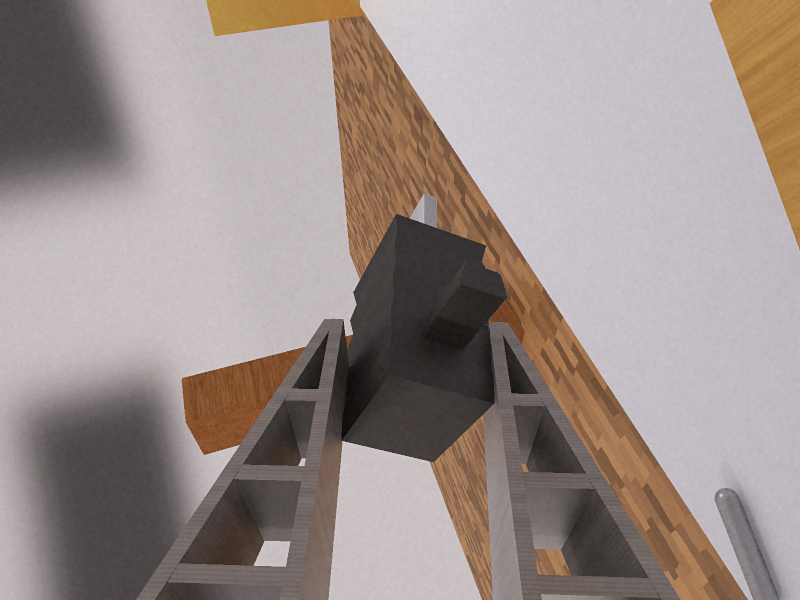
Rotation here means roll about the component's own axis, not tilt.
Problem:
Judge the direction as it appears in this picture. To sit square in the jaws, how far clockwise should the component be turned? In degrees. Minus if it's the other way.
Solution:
-24

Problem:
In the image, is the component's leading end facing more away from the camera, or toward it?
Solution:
away

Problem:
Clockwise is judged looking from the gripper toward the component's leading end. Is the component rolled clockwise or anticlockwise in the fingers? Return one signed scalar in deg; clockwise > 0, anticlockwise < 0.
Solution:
24
